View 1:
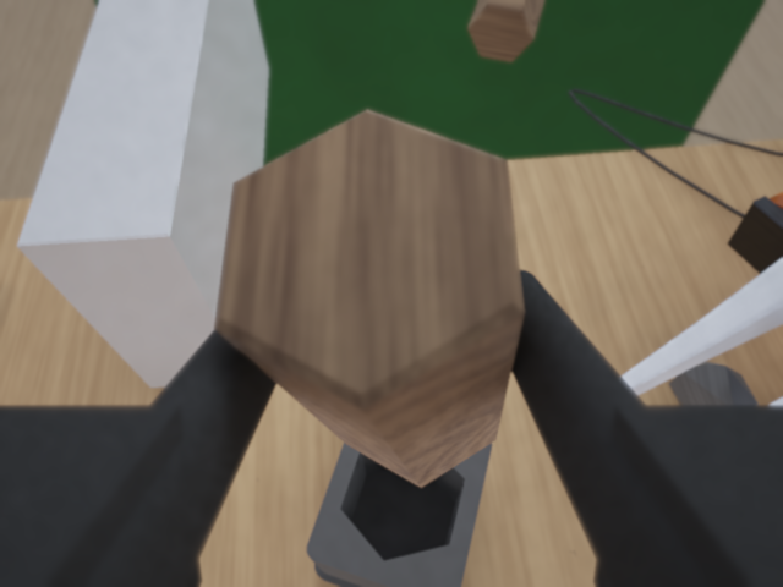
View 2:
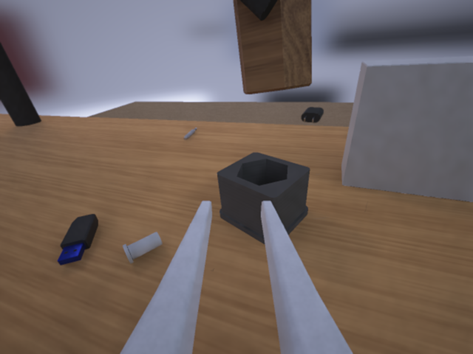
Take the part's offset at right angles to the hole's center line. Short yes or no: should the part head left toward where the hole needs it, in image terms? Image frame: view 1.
Yes
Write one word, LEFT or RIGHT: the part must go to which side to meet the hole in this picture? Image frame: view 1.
LEFT
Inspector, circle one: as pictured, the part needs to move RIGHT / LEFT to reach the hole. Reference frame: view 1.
Left
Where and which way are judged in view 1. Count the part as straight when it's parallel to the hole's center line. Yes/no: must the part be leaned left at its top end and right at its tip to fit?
no
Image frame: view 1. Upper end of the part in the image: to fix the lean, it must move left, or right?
right
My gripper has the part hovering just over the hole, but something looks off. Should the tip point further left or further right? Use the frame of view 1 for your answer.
Further left.
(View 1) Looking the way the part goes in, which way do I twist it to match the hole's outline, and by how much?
Clockwise, 17°
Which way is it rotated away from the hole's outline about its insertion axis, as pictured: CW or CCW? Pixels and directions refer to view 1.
CCW
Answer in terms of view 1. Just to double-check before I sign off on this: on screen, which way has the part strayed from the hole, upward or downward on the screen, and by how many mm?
Upward, 8.9 mm
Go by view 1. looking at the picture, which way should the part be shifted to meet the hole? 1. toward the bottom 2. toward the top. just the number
1
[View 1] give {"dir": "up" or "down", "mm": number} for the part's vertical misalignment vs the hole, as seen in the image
{"dir": "up", "mm": 8.9}
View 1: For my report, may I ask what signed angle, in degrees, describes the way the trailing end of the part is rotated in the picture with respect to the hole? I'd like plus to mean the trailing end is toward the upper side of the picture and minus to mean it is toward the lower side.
-7°
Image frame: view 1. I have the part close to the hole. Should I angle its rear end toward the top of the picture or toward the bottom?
Top
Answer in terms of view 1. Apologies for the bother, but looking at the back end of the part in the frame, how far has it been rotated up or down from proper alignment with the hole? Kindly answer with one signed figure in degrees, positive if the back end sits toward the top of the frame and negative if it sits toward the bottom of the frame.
-7°
